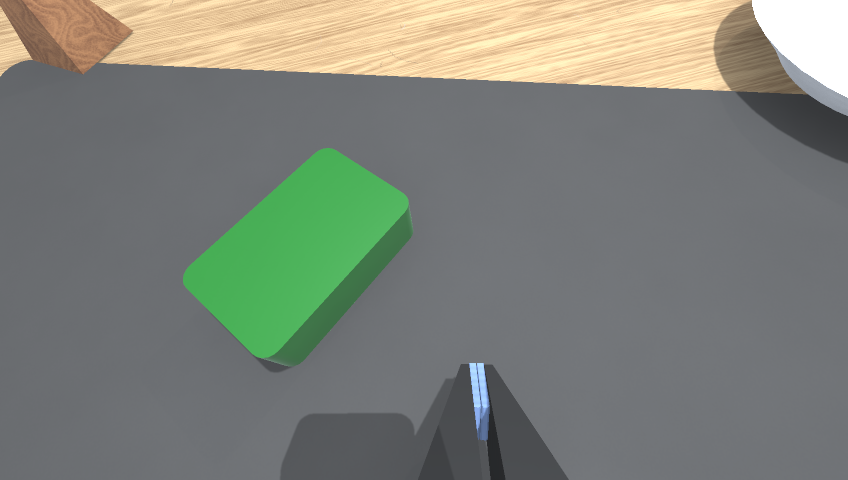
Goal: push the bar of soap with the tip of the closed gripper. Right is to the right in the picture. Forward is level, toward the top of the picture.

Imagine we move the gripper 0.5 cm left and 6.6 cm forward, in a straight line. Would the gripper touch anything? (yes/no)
no

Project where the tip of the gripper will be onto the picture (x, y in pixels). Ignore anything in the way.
(452, 208)

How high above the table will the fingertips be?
1.8 cm

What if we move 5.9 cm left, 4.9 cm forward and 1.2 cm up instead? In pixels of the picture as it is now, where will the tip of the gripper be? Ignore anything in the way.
(311, 233)

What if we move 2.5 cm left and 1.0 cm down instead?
(404, 381)
